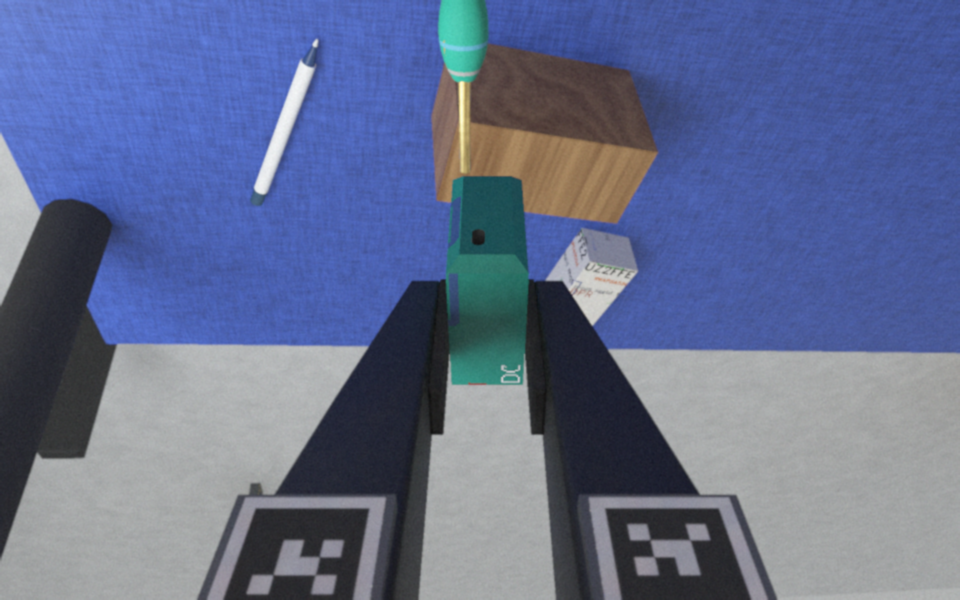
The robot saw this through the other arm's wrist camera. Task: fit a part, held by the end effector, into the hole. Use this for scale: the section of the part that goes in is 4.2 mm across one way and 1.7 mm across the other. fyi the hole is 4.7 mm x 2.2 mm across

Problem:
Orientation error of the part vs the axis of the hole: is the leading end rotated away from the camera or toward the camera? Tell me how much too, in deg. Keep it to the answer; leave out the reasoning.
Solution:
0 deg
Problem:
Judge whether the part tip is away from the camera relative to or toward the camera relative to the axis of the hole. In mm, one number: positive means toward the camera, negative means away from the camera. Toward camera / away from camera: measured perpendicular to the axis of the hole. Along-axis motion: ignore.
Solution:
2
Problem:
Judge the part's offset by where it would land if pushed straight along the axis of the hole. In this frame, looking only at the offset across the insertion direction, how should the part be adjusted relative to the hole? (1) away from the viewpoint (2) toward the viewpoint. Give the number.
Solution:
1
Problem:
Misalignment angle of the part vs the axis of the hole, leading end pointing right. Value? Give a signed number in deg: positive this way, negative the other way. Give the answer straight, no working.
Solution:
-1
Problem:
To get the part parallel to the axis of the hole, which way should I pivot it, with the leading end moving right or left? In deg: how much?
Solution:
Right, 1 deg
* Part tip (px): (465, 166)
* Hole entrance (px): (478, 237)
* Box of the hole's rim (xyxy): [471, 229, 484, 245]
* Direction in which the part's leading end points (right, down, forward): [-0.01, 0.76, 0.65]
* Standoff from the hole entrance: 15 mm
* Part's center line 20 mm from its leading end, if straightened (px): (462, 36)
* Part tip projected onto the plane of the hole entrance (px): (467, 244)
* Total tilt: 1 deg
